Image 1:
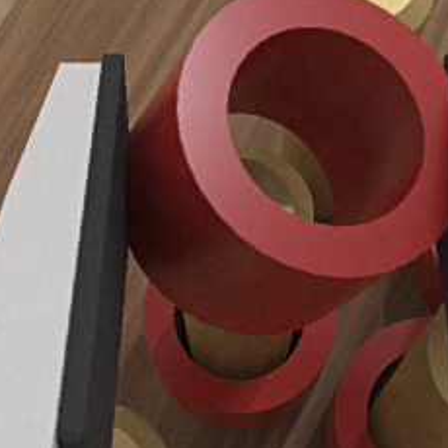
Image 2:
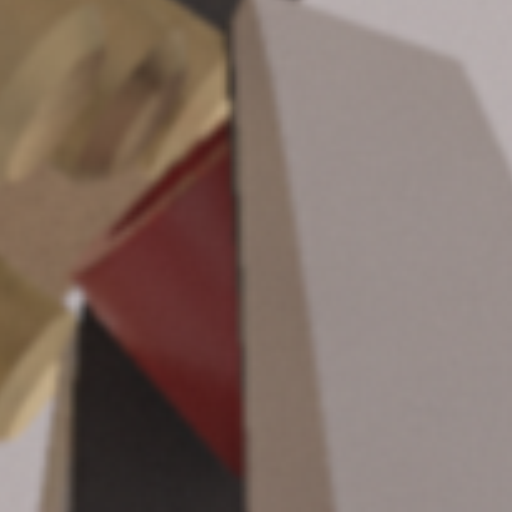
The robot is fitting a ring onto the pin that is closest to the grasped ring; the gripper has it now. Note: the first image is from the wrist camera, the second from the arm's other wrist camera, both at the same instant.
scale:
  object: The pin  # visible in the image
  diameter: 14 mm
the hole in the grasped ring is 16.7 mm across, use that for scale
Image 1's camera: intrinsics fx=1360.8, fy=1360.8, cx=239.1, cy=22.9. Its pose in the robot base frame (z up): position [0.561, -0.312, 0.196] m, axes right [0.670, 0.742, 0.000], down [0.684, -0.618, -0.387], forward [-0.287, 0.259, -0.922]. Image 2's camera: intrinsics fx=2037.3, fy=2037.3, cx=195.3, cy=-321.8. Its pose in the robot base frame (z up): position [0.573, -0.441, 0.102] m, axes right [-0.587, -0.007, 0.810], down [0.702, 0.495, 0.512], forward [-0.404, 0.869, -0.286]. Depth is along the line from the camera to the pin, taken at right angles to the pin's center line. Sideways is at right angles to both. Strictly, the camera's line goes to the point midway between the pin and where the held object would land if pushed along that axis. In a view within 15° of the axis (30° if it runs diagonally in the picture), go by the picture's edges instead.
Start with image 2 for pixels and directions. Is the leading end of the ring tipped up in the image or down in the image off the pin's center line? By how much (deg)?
up, 13°
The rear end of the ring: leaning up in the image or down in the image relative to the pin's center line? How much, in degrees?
down, 13°
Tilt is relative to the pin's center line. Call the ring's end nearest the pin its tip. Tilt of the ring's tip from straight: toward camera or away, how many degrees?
Toward, 14°
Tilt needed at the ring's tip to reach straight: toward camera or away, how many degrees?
Away, 14°
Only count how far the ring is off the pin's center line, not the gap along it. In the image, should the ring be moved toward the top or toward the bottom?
Top
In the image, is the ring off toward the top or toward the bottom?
Bottom
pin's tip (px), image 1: (239, 209)
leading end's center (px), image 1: (247, 199)
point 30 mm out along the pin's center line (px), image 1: (239, 101)
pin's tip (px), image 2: (150, 122)
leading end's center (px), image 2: (189, 162)
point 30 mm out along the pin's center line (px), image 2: (487, 363)
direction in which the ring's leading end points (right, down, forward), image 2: [-0.66, -0.74, 0.09]
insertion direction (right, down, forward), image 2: [-0.81, -0.51, 0.29]
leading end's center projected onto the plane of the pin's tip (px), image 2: (145, 130)
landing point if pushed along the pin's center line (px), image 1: (247, 211)
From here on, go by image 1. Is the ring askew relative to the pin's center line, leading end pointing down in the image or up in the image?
down
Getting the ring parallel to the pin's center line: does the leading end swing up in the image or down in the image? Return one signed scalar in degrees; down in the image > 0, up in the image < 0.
-4
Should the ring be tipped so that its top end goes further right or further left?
left
